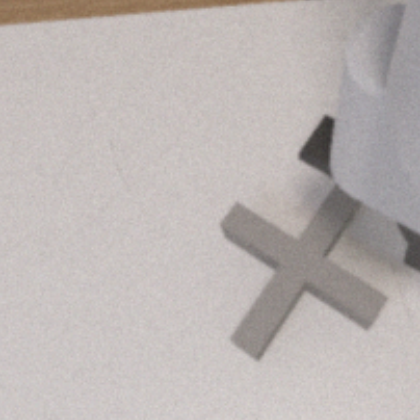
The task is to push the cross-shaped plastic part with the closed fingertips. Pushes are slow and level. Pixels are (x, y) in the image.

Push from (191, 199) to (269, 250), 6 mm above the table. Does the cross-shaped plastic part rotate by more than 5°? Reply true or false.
false

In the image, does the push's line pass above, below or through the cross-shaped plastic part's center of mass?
Through it

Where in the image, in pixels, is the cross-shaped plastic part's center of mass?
(301, 265)

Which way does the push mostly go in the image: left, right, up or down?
right
